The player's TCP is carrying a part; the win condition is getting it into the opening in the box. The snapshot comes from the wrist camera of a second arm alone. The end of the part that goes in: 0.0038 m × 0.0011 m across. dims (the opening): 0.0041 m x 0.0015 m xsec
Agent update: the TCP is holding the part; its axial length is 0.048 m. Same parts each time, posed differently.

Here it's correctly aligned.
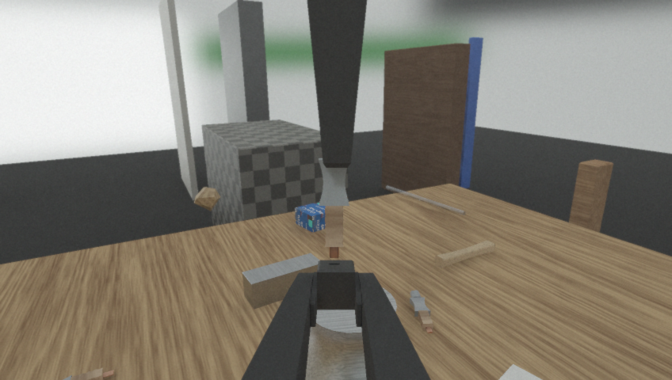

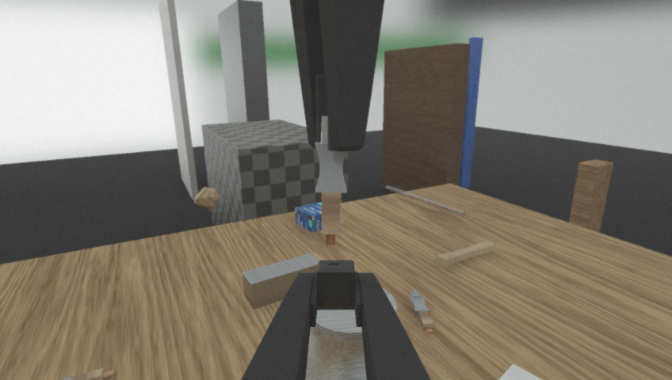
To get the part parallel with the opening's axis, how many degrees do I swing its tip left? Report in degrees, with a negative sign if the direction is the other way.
-1
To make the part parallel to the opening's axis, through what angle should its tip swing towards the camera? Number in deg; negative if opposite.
5
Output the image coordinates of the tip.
(330, 244)
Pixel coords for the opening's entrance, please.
(334, 263)
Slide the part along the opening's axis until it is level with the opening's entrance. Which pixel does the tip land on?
(330, 266)
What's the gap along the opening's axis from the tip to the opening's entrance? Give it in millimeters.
8.8 mm
